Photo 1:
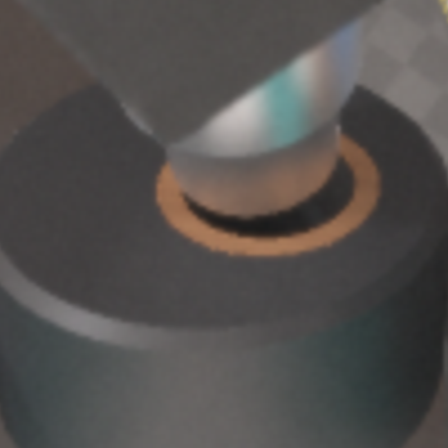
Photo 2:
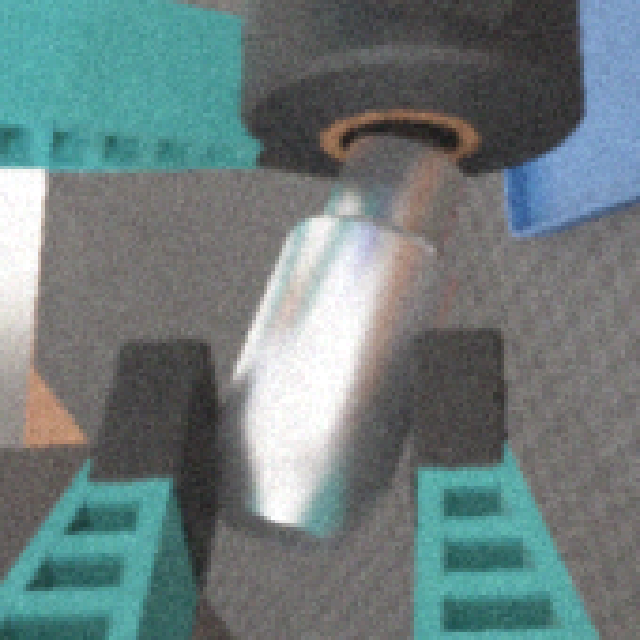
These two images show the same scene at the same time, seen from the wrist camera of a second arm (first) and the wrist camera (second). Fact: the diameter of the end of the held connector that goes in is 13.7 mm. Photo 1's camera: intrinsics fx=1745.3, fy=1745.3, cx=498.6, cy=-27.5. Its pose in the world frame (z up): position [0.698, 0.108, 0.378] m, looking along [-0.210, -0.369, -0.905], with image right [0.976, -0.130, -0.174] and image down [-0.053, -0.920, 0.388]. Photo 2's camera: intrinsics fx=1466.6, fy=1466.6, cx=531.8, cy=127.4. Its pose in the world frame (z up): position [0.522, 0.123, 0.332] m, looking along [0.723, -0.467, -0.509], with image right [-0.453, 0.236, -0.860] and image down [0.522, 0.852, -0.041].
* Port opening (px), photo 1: [269, 184]
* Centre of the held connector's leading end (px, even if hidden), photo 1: [257, 157]
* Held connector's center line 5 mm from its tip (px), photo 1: [250, 121]
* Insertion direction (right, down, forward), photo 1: [-0.05, 0.86, 0.50]
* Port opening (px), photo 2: [400, 141]
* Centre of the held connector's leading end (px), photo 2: [413, 153]
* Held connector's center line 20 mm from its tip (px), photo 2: [355, 312]
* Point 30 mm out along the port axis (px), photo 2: [403, 406]
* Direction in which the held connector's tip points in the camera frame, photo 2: [0.27, -0.83, 0.49]
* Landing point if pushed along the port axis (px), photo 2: [413, 138]
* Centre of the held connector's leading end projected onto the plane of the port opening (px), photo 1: [257, 175]

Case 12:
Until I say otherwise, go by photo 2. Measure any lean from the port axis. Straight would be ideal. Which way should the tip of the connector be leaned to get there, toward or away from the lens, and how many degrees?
Toward the lens, 8°

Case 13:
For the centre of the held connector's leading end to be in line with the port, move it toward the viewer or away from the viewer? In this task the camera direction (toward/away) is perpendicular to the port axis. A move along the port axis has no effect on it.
Away

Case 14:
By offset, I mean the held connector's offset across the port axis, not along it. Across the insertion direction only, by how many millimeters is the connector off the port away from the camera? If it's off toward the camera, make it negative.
-0.8 mm

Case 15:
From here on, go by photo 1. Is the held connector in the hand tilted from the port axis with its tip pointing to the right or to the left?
Right

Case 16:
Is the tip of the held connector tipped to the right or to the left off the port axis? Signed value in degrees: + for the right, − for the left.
5
